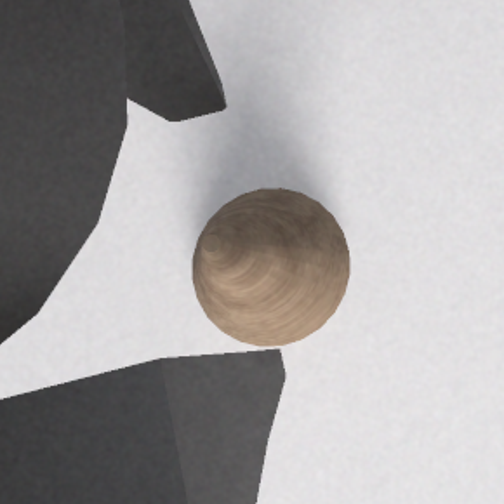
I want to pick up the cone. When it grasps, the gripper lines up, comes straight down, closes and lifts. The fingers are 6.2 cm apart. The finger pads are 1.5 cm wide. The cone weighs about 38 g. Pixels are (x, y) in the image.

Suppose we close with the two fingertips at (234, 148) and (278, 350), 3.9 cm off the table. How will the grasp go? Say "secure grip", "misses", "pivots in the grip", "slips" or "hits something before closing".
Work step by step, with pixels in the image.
Way in: clear.
The fingers overlap it by 3.3 cm from their tips.
Width at the pads: 2.7 cm
Once gripped, the pads press on it about 20° from head-on.
Weight: about 38 g
Center of mass: (258, 261), 0.4 cm horizontally from the middle of where it's gripped
The pads can hold that.
Answer: secure grip
